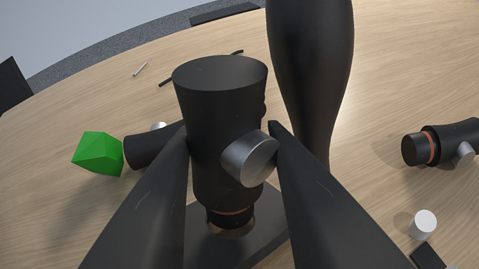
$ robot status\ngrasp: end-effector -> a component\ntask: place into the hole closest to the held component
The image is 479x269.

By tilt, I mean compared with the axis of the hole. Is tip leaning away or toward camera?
away

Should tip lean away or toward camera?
toward

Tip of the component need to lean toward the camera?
Yes

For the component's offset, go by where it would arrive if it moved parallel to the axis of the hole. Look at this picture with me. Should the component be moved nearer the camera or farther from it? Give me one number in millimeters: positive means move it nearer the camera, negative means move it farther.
-3.7 mm

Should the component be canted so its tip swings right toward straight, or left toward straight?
Left

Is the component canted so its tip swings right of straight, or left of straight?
Right

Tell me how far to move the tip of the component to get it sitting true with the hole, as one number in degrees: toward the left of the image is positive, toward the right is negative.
2°
